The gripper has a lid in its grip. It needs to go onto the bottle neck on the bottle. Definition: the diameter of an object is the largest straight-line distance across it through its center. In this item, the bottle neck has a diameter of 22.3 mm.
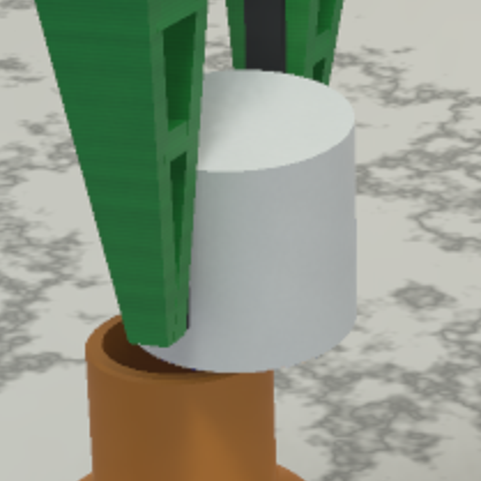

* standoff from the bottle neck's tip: 3 mm
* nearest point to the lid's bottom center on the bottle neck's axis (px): (177, 316)
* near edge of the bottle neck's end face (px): (179, 379)
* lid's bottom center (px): (240, 315)
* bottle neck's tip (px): (178, 339)
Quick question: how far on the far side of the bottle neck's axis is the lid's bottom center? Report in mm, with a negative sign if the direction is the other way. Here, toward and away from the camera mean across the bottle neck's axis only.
0
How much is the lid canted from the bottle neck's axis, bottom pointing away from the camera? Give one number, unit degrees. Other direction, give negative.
4
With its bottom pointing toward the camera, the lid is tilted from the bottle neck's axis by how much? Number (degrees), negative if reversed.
-4
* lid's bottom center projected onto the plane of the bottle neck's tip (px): (241, 338)
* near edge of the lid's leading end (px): (244, 374)
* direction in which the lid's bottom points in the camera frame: [0.05, 0.90, 0.43]
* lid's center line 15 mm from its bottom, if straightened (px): (236, 197)
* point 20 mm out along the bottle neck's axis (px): (171, 183)
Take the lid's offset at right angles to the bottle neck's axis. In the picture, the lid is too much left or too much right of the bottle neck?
Too much right
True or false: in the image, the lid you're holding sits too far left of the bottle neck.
False
